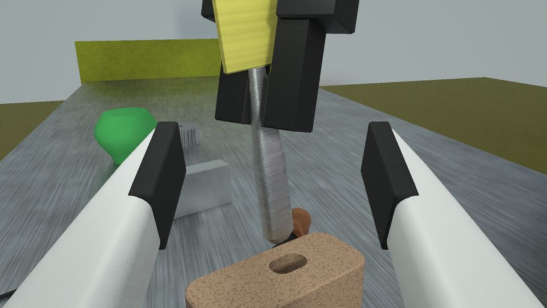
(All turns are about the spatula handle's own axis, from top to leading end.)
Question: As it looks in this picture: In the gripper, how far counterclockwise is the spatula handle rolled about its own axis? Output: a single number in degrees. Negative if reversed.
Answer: -22
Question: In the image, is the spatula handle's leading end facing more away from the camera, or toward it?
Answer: Away
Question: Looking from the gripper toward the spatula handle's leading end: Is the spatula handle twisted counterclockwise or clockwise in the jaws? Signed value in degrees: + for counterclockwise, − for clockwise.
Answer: -22
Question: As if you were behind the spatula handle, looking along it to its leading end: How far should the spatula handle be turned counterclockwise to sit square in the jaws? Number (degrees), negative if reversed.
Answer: +22
